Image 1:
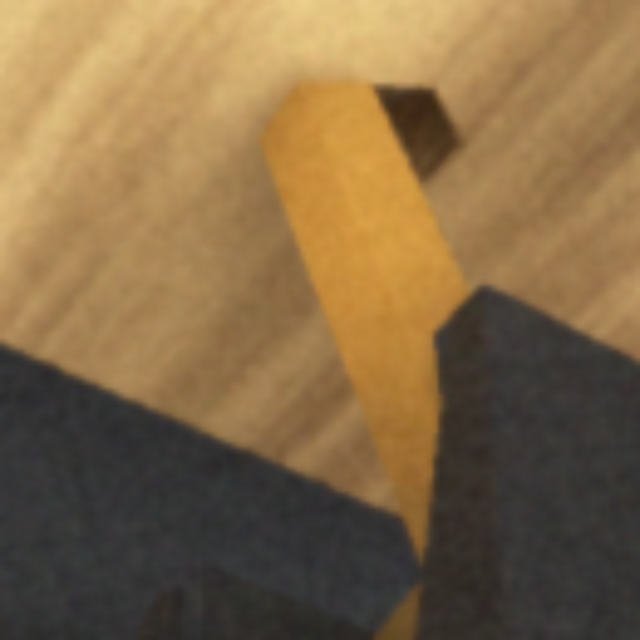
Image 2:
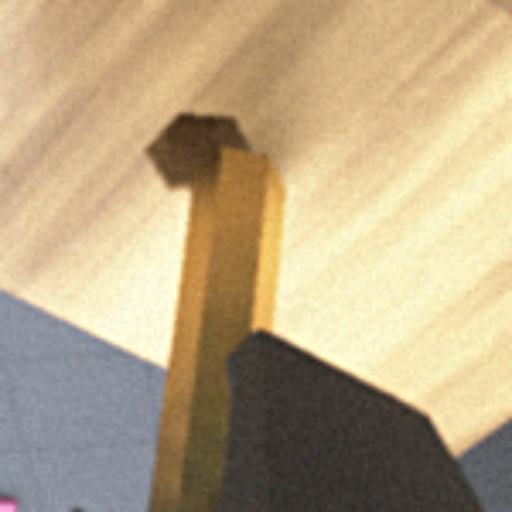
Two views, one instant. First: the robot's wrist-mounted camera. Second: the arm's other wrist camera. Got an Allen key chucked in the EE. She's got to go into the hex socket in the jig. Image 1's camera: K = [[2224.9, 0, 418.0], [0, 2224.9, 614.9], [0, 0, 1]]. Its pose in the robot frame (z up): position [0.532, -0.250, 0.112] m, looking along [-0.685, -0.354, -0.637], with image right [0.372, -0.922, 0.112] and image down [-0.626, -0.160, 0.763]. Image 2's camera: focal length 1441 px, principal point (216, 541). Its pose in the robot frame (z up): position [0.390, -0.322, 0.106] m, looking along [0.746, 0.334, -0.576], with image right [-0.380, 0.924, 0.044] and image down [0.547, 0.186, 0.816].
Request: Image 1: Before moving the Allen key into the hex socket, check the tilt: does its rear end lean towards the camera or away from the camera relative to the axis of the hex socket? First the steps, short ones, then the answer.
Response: Tip at (326, 132)
20 mm back along its center line: (414, 338)
If it were straight, that would be at (360, 382)
The difference has a component of 30.7 px towards the camera
At about 14.62 px/mm, that's 30.7 / 14.62 = 2.1 mm
Its rear end leans asin(2.1 / 20) = 6° that way, so its tip points away from the camera
Answer: Towards

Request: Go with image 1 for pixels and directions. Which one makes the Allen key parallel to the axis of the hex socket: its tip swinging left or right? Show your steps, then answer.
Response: Tip at (326, 132)
20 mm back along its center line: (414, 338)
If it were straight, that would be at (360, 382)
The difference has a component of 60.0 px right
At about 20.15 px/mm, that's 60.0 / 20.15 = 3.0 mm
Its rear end leans asin(3.0 / 20) = 9° that way, so its tip points left
Answer: Right

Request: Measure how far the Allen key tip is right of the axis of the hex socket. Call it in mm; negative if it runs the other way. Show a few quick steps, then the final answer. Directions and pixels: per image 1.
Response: Tip at (326, 132), hex socket at (385, 144)
Gap along the axis ≈ 0.8 mm
Pushed straight in, it lands at (325, 123)
Its miss has a component of 56.0 px left
Scale that way ≈ 17.78 px/mm
Offset = 56.0 / 17.78 = 3.1 mm
Answer: -3.1

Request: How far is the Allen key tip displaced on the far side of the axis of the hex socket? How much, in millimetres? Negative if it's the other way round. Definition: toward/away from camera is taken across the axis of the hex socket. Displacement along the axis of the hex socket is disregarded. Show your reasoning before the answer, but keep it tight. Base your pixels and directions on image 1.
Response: Image 1: tip at (326, 132), hex socket at (385, 144)
Image 2: tip at (240, 175), hex socket at (200, 154)
Let g be the gap along the axis, d the offset away from image 1's camera, and s the offset to the right in image 1
s ≈ -3.2 mm
In image 1 it looks -1.2 mm out along the axis: 0.62 g + 0.78 d + 0.02 s = -1.2
In image 2 it looks 1.9 mm out along the axis: 0.64 g - 0.77 d + 0.04 s = 1.9
Solving: g = 0.7 mm, d = -2.0 mm
Answer: -2.0
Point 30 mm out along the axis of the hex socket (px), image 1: (448, 537)
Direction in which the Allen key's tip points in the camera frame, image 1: [-0.25, -0.66, 0.71]
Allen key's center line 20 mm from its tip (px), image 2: (218, 372)
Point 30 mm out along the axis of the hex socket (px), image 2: (216, 435)
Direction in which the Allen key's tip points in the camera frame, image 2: [0.10, -0.88, 0.47]
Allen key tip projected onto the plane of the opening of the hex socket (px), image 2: (240, 169)

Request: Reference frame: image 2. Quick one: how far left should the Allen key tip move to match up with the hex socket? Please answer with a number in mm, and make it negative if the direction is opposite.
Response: 3.2
